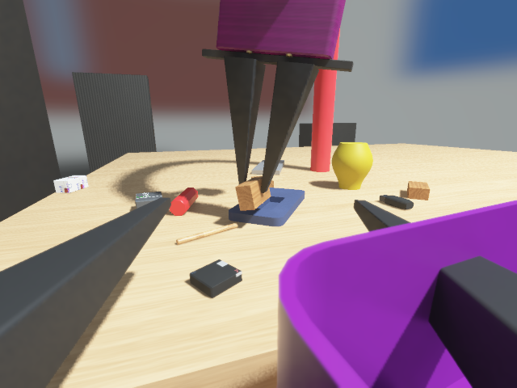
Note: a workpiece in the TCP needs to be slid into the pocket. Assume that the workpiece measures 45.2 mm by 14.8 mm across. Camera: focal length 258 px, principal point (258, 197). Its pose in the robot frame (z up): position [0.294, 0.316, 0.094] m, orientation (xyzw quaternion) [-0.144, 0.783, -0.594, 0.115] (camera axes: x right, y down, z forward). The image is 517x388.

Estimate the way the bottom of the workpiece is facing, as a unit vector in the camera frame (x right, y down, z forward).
[0.19, 0.96, 0.20]
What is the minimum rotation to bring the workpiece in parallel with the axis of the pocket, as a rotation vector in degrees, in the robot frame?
[0, -11, 0]
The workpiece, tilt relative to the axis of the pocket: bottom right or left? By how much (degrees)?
11 deg right
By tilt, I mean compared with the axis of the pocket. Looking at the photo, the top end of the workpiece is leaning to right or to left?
left
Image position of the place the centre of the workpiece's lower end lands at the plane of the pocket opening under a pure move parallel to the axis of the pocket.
(256, 214)
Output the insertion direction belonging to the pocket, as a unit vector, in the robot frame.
[0.00, 0.00, -1.00]
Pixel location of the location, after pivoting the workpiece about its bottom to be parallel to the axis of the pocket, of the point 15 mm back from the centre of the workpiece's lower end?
(256, 188)
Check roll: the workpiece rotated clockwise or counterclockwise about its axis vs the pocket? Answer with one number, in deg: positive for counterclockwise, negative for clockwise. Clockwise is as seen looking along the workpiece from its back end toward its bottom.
0
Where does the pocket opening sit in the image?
(270, 202)
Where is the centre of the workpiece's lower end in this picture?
(256, 203)
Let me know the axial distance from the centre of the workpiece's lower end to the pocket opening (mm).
11.1
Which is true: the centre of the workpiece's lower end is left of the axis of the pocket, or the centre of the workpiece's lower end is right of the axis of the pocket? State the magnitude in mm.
15.0 mm left
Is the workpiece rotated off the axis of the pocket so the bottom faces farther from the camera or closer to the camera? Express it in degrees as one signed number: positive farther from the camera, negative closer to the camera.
-3
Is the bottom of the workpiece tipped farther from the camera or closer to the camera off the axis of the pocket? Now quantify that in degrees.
3 deg closer
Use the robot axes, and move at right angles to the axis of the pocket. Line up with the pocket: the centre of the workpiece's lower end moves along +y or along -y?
-y
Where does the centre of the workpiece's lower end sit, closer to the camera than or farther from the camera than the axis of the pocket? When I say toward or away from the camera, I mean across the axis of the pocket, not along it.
Closer
